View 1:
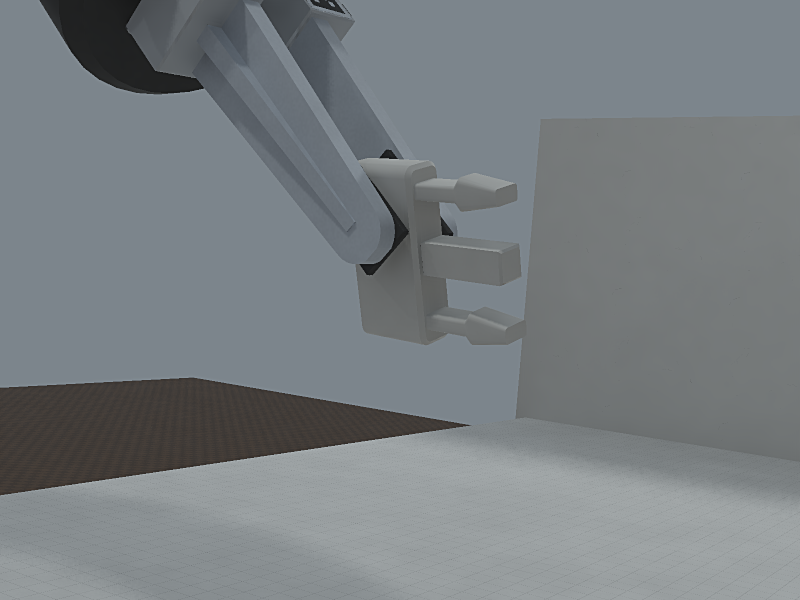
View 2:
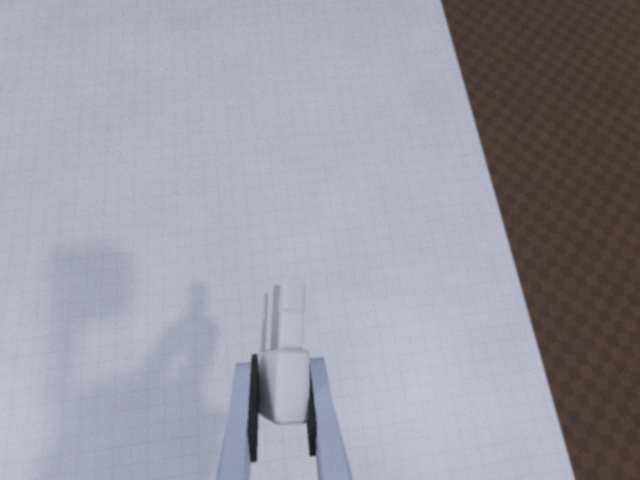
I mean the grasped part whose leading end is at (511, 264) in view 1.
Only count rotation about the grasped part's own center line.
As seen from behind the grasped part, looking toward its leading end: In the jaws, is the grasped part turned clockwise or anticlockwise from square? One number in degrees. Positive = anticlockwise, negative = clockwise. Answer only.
-15

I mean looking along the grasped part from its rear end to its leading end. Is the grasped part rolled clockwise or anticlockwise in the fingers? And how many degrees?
Clockwise, 15°

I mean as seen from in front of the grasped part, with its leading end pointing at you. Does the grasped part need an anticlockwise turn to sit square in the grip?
No

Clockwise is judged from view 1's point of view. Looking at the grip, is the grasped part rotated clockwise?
No
